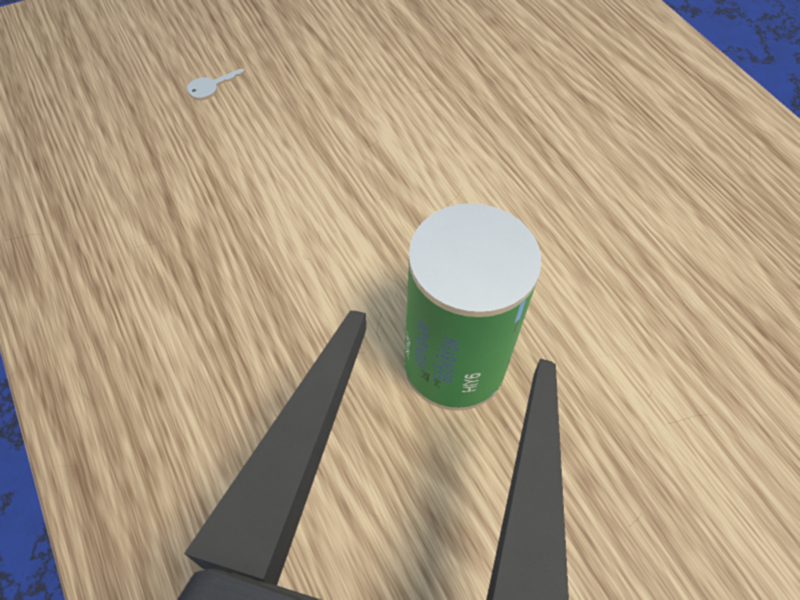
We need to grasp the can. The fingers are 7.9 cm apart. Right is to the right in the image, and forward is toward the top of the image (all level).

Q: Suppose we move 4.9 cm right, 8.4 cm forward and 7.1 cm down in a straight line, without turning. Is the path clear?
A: No.
